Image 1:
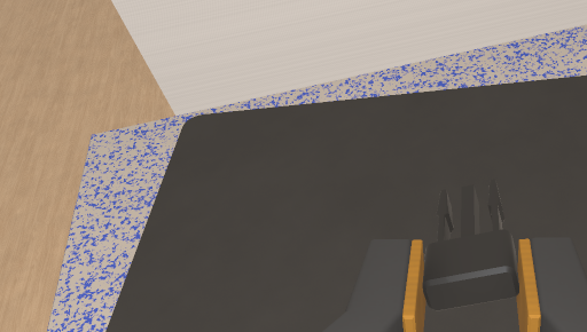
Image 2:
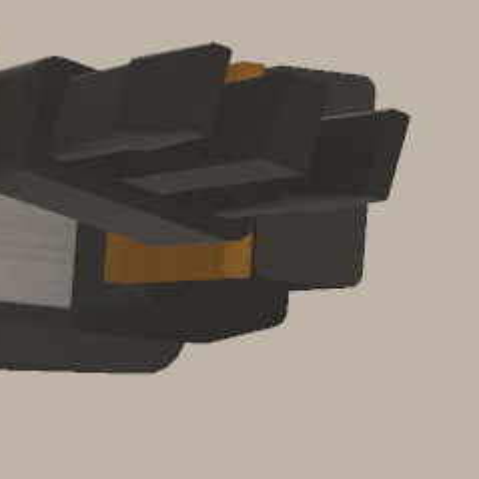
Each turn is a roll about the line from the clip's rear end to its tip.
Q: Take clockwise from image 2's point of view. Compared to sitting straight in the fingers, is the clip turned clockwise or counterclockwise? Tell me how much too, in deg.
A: Clockwise, 13°
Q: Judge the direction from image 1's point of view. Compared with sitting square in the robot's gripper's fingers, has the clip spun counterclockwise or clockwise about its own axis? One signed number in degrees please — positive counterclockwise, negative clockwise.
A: +13
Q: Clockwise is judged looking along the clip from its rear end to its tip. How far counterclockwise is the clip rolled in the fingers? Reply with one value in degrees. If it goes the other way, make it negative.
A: +13
